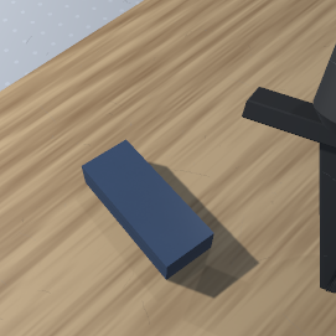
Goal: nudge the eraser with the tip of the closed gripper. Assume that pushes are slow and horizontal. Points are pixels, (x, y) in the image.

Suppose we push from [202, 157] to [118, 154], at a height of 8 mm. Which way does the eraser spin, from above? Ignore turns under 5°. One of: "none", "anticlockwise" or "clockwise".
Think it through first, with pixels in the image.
In the image, it goes mostly left.
The center of mass is at [145, 206].
The push's line passes above the center of mass.
Pushing left, above the center of mass, turns it counterclockwise.
Answer: anticlockwise
